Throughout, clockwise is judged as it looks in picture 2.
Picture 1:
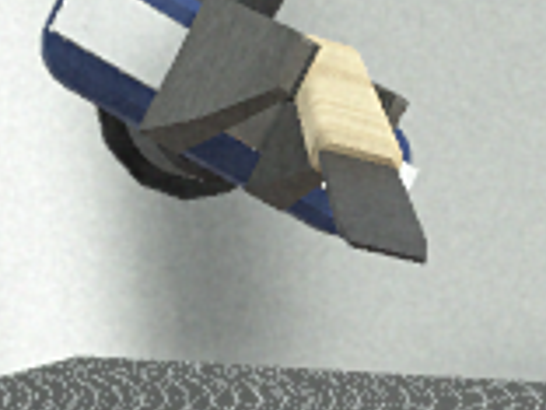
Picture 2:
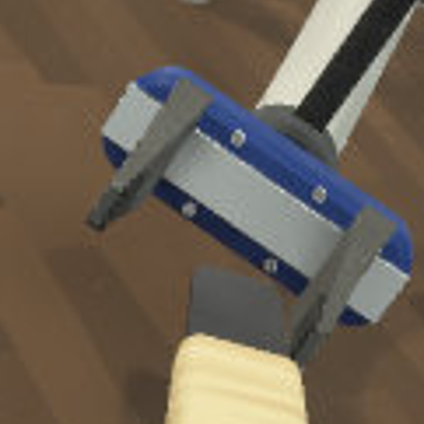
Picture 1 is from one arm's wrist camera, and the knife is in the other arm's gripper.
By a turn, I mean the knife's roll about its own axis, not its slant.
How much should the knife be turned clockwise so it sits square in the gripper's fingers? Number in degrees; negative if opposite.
-16.4

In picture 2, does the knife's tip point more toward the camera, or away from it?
Away
